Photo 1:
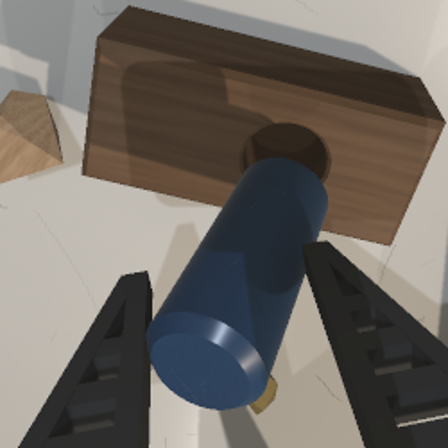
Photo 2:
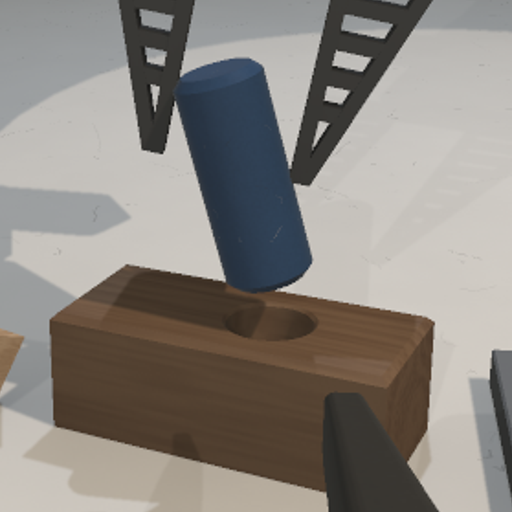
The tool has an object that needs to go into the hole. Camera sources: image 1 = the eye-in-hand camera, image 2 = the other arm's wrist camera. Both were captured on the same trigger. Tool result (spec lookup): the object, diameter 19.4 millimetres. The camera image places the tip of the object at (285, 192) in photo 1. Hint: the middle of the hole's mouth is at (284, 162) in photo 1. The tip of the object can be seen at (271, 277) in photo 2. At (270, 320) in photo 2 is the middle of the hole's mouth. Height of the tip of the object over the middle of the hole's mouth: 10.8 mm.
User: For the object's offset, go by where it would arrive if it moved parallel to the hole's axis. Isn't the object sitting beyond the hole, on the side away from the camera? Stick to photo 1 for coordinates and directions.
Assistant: Yes

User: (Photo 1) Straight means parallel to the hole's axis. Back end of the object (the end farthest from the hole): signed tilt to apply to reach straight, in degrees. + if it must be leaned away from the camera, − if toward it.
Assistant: -2°

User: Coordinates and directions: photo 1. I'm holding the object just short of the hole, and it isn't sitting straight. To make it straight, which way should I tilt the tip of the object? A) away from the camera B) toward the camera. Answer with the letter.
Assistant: A

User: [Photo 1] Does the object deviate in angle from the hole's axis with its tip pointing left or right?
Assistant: right

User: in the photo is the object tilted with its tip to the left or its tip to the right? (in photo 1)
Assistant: right
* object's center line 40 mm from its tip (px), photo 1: (218, 332)
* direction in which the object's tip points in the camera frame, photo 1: [0.31, -0.46, 0.83]
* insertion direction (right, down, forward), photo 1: [0.06, -0.45, 0.89]
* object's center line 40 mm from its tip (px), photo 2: (224, 104)
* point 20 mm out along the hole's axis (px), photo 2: (271, 236)
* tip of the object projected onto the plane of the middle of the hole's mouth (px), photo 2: (270, 322)
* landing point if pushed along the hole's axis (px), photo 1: (285, 166)

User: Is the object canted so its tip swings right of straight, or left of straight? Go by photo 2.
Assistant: Right

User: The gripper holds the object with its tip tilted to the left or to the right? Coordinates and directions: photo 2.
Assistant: The tip is tilted to the right.

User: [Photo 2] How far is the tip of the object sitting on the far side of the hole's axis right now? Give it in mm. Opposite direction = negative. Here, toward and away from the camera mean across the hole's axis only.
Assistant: -1.2

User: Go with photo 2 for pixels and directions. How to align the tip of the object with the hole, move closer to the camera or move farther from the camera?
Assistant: farther
